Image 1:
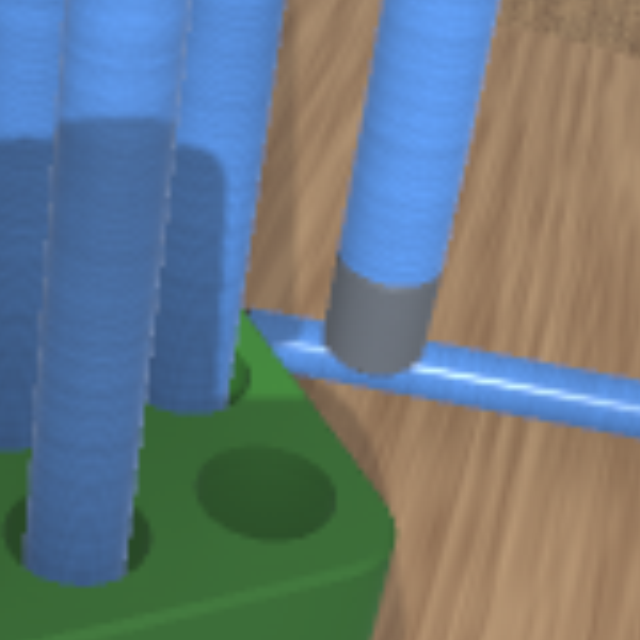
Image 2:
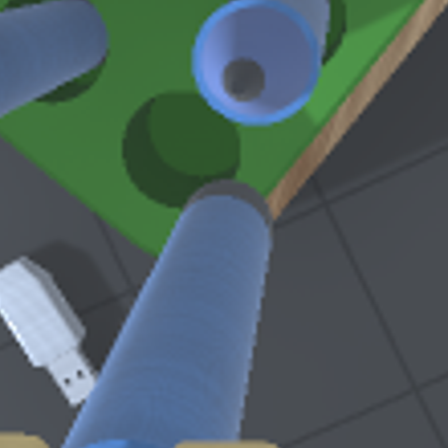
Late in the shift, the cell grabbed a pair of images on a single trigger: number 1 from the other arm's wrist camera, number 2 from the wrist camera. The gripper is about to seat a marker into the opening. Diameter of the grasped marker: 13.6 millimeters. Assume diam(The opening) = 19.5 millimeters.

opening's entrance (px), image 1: (266, 492)
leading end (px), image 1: (371, 349)
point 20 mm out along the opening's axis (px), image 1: (286, 376)
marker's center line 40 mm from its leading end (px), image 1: (425, 81)
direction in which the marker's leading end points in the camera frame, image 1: [-0.07, 0.81, 0.59]
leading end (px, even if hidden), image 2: (227, 223)
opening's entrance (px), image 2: (181, 150)
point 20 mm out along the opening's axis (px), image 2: (167, 168)
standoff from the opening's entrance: 22.2 mm
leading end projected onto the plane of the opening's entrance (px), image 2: (238, 198)
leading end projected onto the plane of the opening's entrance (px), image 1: (345, 476)
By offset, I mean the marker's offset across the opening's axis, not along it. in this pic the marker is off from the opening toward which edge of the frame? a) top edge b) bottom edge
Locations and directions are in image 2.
b
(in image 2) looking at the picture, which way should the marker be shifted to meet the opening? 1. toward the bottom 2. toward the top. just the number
2
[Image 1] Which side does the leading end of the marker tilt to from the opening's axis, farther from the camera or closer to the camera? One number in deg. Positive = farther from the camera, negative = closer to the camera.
-0.7
